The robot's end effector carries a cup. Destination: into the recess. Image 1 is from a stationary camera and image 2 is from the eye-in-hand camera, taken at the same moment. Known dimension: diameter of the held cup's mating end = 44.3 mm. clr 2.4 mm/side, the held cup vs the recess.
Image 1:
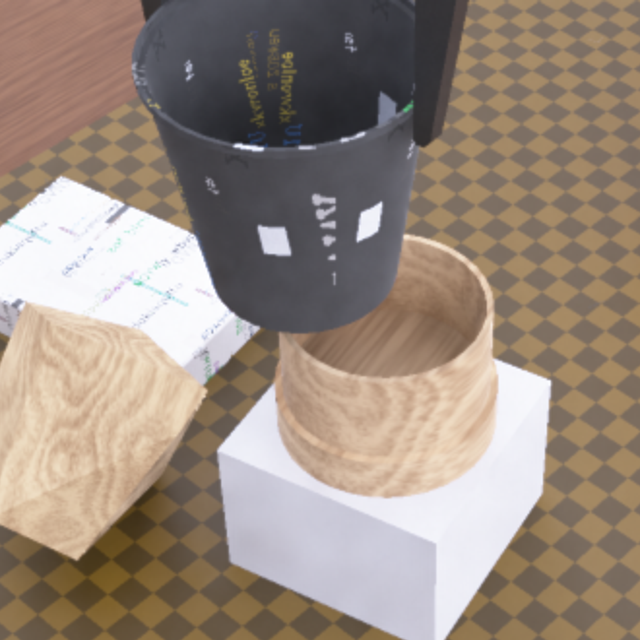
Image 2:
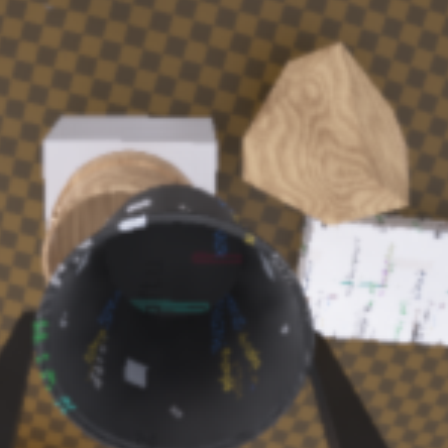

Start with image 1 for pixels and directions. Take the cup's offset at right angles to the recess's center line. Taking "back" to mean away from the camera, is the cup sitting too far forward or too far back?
too far back

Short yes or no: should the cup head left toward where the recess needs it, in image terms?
No
